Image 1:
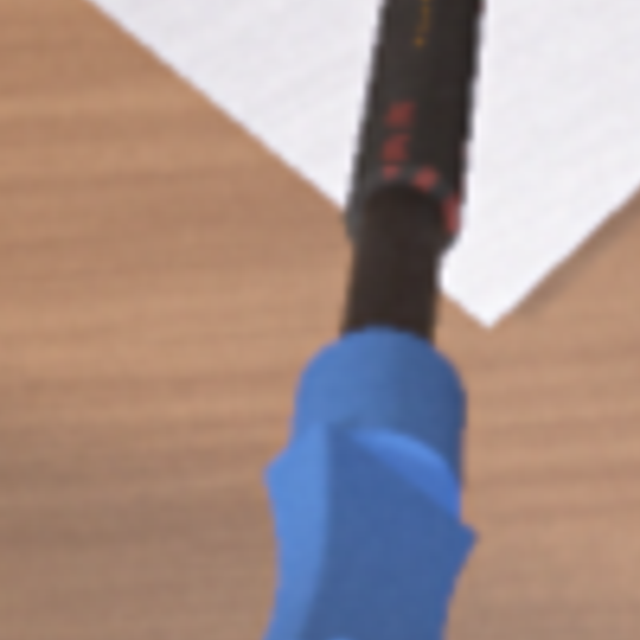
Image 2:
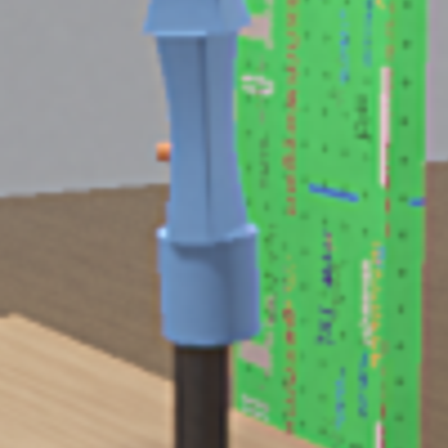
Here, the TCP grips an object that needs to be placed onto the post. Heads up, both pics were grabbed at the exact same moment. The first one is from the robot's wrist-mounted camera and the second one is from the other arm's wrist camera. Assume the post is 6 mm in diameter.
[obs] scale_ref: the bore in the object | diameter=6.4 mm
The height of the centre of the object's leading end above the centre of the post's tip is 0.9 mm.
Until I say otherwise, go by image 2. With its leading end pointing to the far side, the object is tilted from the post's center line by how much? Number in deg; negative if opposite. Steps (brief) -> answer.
If it were straight, the object would be seen about 77° from end-on
It's seen about 75° from end-on
Its rear end leans 77 - 75 = 2° to the near side, so its leading end points to the far side
Answer: +2
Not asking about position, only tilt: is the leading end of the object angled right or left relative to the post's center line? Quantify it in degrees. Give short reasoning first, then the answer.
Leading end at [212, 333]
30 mm back along its center line: [198, 42]
If it were straight, that would be at [211, 41]
The difference has a component of 13.1 px left
At about 10.05 px/mm, that's 13.1 / 10.05 = 1.3 mm
Its rear end leans asin(1.3 / 30) = 2° that way, so its leading end points right
Answer: right, 2 degrees
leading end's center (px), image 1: [381, 399]
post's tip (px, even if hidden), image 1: [377, 410]
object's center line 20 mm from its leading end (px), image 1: [362, 602]
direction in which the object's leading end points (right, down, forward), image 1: [-0.04, -0.46, 0.89]
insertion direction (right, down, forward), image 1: [-0.03, -0.41, 0.91]
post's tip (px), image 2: [200, 342]
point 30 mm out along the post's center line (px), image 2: [199, 49]
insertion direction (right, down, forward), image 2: [-0.01, 0.97, 0.24]
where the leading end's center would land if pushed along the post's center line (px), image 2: [212, 342]
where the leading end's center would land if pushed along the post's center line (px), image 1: [382, 392]
